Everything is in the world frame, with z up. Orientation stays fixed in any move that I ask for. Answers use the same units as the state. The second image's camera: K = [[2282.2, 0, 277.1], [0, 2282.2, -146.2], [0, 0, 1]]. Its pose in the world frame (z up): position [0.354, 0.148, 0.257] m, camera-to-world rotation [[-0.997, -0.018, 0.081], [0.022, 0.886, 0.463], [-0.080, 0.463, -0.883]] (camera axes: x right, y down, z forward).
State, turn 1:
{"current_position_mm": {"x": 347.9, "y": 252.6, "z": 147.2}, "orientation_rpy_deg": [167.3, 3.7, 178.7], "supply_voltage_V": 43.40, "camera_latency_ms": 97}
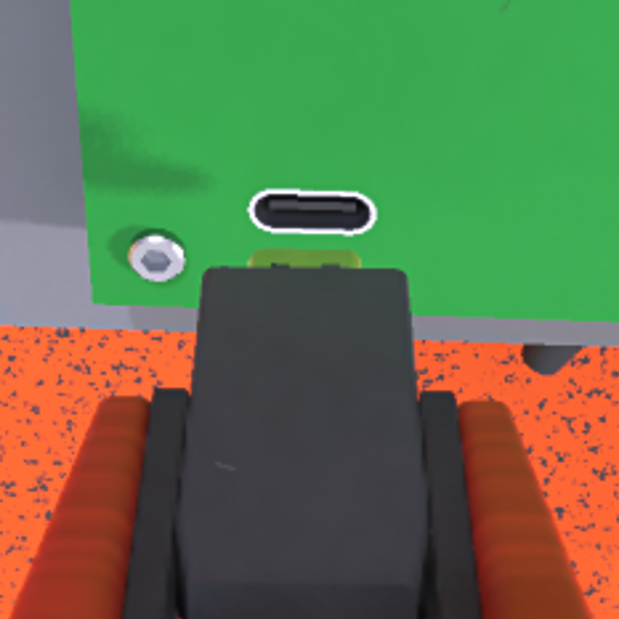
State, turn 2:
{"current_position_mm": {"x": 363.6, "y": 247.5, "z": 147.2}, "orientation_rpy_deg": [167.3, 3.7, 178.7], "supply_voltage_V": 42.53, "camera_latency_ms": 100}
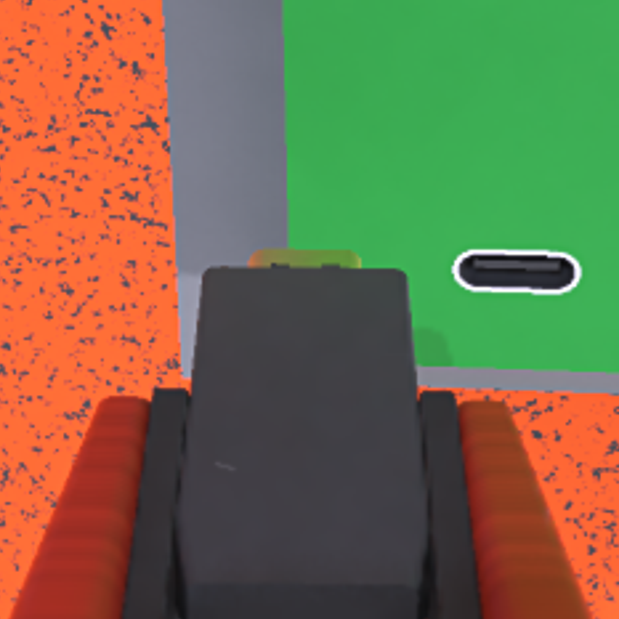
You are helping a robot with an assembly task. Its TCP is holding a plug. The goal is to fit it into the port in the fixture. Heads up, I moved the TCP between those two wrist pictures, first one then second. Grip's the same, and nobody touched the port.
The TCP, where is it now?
{"x": 363.6, "y": 247.5, "z": 147.2}
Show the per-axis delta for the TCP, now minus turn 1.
{"x": 15.7, "y": -5.1, "z": 0.0}
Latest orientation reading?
[167.3, 3.7, 178.7]
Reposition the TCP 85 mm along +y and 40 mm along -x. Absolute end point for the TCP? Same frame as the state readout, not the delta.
{"x": 323.6, "y": 332.5, "z": 147.2}
